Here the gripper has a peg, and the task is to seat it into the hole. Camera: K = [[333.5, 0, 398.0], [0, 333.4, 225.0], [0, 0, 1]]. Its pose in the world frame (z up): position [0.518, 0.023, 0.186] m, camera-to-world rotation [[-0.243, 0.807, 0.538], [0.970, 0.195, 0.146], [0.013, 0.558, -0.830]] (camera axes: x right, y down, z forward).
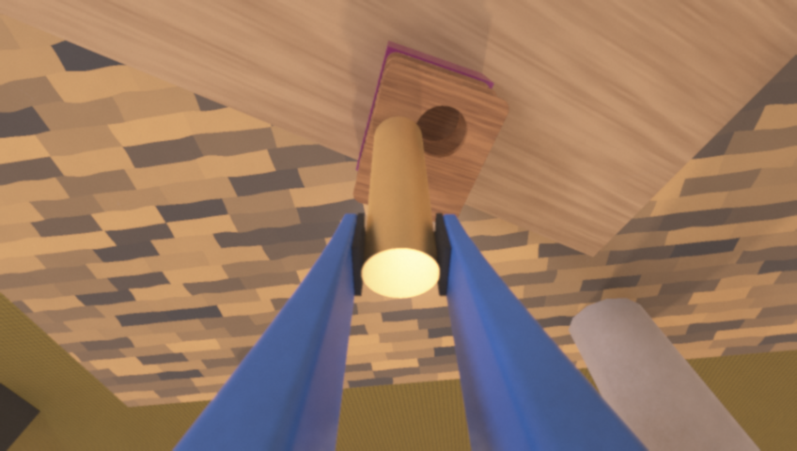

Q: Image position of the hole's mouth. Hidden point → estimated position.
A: [440, 132]

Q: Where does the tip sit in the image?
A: [398, 139]

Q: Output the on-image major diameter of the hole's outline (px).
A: 55

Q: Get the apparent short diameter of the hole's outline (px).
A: 50

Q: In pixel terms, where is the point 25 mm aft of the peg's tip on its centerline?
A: [398, 167]

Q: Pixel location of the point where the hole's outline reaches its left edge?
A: [414, 138]

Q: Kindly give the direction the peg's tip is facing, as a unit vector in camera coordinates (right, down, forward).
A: [-0.01, -0.68, 0.73]

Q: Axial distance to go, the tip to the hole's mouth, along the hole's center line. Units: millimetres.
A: 2.0 mm

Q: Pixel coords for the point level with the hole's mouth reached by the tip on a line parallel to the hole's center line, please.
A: [398, 137]

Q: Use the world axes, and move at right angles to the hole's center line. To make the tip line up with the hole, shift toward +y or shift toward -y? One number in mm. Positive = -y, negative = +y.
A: -19.7

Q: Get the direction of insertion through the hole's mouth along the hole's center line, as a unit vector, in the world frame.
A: [0.00, 0.00, -1.00]

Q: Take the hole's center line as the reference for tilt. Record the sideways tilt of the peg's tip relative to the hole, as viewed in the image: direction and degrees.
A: Right, 2°

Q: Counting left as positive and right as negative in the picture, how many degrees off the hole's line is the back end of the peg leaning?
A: 2°

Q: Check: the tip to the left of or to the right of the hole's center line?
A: Left

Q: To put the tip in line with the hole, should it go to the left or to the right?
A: Right

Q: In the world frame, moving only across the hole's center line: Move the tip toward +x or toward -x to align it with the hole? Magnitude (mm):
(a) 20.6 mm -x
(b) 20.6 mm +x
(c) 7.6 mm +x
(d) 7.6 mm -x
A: d

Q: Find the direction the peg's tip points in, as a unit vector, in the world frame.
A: [-0.15, -0.04, -0.99]

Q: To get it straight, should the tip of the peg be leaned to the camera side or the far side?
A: Lean it 9° to the far side.

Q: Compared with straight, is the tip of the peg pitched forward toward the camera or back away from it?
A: The tip is pitched forward toward the camera.

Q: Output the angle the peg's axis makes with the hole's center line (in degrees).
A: 9
